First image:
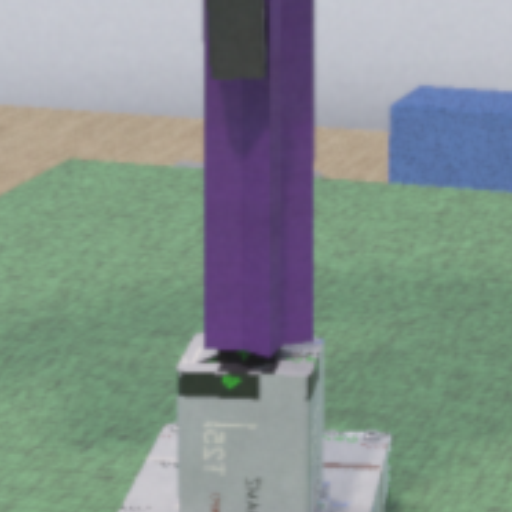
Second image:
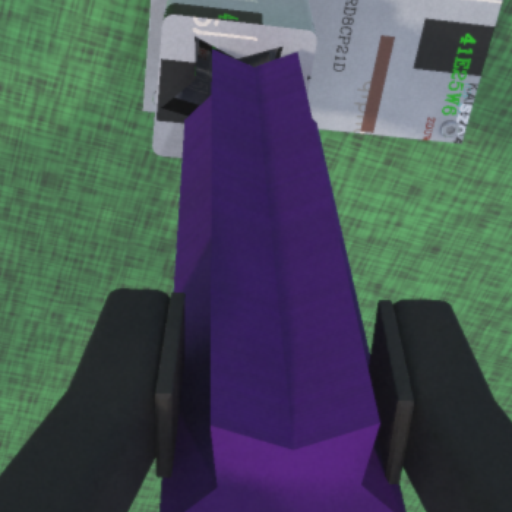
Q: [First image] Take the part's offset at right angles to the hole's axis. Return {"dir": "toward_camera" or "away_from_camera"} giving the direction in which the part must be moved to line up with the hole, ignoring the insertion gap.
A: {"dir": "toward_camera"}
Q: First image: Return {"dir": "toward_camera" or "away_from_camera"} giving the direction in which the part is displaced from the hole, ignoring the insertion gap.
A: {"dir": "away_from_camera"}
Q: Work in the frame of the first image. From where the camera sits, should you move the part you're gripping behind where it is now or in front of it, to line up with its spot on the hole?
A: In front
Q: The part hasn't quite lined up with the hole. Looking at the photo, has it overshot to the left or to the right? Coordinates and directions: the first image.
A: It has overshot to the right.
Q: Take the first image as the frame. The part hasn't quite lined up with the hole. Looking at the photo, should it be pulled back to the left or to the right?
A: It should be pulled back to the left.
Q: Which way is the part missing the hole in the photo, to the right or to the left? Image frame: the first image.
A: It's missing it to the right.
